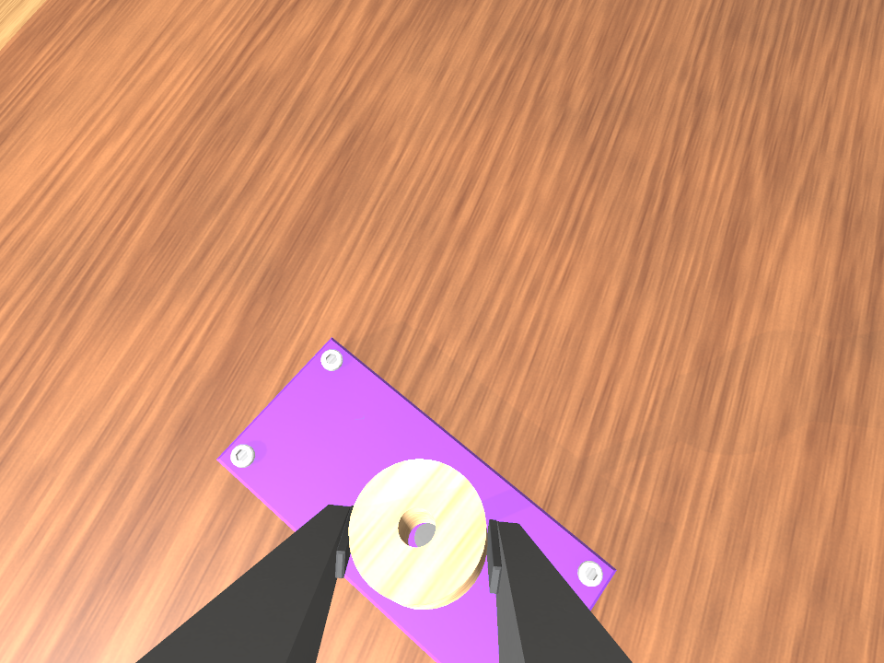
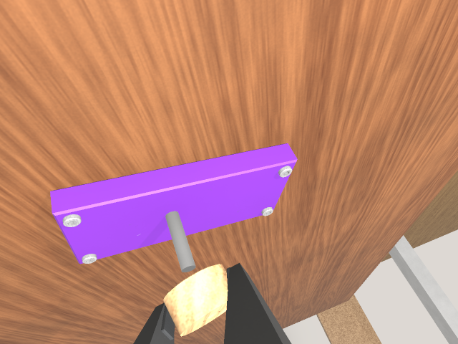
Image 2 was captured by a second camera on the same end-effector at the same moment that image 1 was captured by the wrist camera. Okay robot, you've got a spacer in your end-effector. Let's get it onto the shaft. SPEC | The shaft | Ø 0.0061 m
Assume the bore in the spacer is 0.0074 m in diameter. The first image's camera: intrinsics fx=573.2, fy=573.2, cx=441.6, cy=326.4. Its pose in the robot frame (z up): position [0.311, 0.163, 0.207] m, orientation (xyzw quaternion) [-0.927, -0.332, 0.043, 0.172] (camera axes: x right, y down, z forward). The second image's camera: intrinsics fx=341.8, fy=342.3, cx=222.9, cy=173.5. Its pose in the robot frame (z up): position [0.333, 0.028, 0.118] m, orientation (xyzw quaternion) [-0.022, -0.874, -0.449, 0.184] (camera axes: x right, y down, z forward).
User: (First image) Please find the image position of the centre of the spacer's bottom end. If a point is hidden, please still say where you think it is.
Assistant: (425, 540)
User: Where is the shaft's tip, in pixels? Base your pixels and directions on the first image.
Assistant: (427, 537)
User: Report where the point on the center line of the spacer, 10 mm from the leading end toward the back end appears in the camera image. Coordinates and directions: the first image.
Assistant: (419, 531)
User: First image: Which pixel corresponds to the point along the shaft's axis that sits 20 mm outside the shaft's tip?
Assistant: (429, 537)
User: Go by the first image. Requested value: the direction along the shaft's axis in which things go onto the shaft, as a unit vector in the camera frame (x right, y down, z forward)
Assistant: [-0.03, 0.35, 0.94]
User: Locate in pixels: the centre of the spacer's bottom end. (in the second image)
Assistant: (193, 282)
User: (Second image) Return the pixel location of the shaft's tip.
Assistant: (188, 269)
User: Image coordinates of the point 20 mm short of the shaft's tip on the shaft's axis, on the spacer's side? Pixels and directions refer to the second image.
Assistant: (203, 317)
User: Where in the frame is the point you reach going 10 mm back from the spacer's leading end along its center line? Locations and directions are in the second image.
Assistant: (205, 305)
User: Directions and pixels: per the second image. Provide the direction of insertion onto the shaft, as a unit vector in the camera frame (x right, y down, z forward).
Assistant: [-0.34, -0.78, 0.53]
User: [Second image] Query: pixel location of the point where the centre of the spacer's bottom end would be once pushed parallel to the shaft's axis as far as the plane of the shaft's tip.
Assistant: (189, 268)
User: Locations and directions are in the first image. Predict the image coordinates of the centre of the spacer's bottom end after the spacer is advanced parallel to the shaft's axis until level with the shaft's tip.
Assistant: (425, 540)
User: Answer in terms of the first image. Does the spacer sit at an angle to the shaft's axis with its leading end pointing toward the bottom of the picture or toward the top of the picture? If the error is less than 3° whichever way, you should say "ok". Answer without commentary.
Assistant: down
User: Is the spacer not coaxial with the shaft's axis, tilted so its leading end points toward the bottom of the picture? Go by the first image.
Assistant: yes
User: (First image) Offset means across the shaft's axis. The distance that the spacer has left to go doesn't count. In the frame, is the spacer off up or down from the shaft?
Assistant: down
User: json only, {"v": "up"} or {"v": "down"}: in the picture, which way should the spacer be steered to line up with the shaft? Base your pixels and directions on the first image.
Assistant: {"v": "up"}
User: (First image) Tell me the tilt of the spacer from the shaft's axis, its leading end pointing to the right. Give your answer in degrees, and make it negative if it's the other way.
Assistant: 7
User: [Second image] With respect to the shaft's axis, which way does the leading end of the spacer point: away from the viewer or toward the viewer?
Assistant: toward
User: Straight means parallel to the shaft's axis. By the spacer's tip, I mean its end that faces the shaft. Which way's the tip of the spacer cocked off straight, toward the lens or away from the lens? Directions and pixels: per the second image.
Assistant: Toward
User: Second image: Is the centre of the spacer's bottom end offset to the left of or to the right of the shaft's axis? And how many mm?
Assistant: 0 mm
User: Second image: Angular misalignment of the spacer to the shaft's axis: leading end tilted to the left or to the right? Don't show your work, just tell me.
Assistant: left
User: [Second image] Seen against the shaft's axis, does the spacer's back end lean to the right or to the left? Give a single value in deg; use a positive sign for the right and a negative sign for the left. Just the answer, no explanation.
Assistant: 11
